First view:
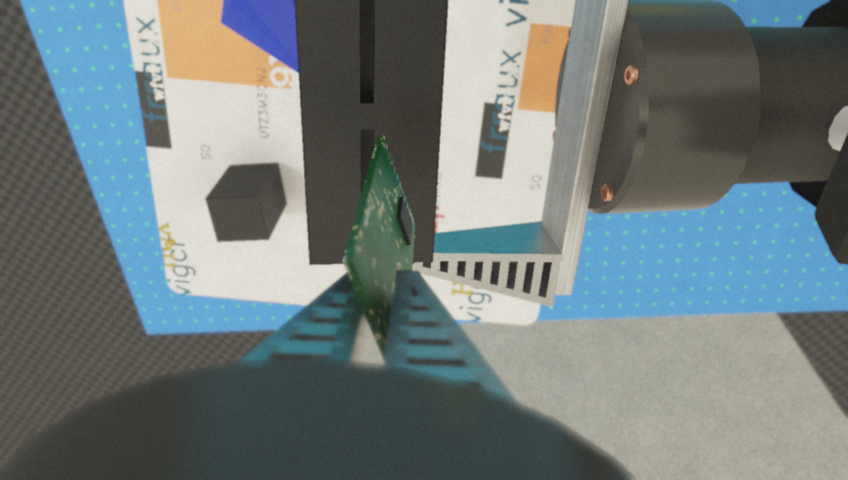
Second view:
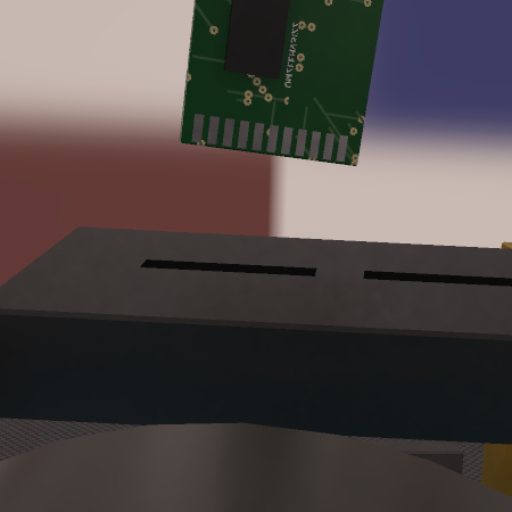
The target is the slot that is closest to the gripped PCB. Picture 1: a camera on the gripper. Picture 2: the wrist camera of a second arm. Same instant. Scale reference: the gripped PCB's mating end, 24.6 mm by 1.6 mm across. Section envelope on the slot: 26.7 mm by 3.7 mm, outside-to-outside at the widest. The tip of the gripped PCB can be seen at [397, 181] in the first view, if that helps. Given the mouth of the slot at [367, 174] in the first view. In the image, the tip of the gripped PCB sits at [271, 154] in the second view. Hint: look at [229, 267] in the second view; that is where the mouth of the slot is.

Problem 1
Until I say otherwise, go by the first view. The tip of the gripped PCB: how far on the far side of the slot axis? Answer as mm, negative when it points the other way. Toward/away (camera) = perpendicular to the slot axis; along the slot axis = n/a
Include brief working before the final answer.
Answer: The first view: tip at [397, 181], slot at [367, 174]
The second view: tip at [271, 154], slot at [229, 267]
Let g be the gap along the axis, d the offset away from the first view's camera, and s the offset to the right in the first view
s ≈ 7.6 mm
In the first view it looks 2.3 mm out along the axis: 0.43 g + 0.9 d - 0.04 s = 2.3
In the second view it looks 15.4 mm out along the axis: 0.94 g + 0.02 d - 0.34 s = 15.4
Solving: g = 19.3 mm, d = -6.3 mm
Final answer: -6.3
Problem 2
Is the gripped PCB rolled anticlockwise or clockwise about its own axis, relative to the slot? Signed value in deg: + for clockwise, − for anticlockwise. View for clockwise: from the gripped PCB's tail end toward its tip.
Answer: -20
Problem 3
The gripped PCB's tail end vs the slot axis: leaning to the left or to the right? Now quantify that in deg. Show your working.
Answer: Tip at [397, 181]
50 mm back along its center line: [383, 273]
If it were straight, that would be at [417, 299]
The difference has a component of 30.4 px to the left
At about 5.45 px/mm, that's 30.4 / 5.45 = 5.6 mm
Its tail end leans asin(5.6 / 50) = 6° that way, so its tip points to the right
Final answer: 6 degrees left
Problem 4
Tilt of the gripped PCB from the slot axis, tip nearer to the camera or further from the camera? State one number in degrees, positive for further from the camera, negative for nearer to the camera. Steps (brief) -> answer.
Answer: Tip at [397, 181]
50 mm back along its center line: [383, 273]
If it were straight, that would be at [417, 299]
The difference has a component of 27.9 px nearer to the camera
At about 4.45 px/mm, that's 27.9 / 4.45 = 6.3 mm
Its tail end leans asin(6.3 / 50) = 7° that way, so its tip points further from the camera
Final answer: 7
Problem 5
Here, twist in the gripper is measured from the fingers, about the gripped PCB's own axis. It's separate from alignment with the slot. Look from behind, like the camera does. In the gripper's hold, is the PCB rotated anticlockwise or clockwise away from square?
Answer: It's rotated anticlockwise by 20 degrees.
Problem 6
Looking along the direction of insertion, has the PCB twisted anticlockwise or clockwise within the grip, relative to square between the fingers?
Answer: anticlockwise
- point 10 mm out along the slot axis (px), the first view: [368, 190]
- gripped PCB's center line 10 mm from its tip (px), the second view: [281, 80]
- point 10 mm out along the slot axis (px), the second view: [228, 204]
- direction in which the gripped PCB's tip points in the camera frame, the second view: [-0.16, 0.96, 0.22]
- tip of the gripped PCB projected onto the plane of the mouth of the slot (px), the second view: [270, 285]
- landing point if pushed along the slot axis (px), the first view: [391, 150]
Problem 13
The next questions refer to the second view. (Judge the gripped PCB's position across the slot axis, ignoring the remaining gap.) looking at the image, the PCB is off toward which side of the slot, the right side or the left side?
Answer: the right side
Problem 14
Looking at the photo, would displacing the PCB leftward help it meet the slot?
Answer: Yes
